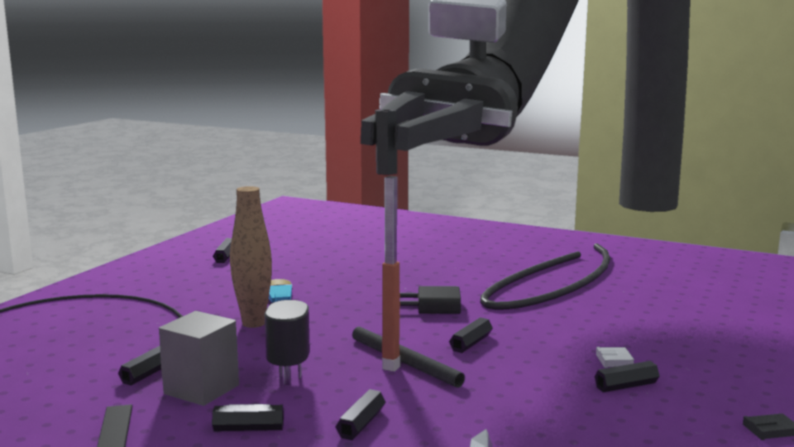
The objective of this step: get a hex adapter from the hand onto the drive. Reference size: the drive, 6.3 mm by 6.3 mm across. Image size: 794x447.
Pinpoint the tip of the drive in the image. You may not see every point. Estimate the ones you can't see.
(390, 177)
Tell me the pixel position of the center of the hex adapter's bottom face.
(386, 173)
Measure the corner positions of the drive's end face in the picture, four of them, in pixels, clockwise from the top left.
(384, 177), (388, 175), (397, 176), (393, 178)
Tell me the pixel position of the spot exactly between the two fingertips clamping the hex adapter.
(383, 135)
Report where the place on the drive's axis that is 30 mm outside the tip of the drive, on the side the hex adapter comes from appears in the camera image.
(390, 130)
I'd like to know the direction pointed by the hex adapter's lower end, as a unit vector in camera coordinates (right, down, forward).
[0.02, 0.98, 0.21]
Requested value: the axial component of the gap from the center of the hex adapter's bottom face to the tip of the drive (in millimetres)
2.1 mm
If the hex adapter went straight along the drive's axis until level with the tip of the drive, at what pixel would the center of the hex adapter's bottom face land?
(386, 176)
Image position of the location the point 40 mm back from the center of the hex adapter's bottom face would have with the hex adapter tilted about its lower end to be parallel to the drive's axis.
(386, 111)
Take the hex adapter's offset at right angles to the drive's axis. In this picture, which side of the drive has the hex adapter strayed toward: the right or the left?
It has strayed toward the left.
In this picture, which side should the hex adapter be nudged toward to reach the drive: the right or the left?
It should be nudged toward the right.
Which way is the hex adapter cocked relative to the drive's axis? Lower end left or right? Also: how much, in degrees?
right, 1.0°
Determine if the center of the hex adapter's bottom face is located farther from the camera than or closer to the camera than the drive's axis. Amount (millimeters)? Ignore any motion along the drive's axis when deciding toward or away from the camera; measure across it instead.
Can't tell exactly from this view: probably between 9.0 mm closer and 4.0 mm farther. I'd look again from closer, or from another side.
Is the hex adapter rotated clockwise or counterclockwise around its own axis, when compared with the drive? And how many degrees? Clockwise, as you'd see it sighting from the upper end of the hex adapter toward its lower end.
counterclockwise, 3.4°
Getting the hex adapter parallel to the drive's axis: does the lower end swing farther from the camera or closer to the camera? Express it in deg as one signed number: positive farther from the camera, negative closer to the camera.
3.2
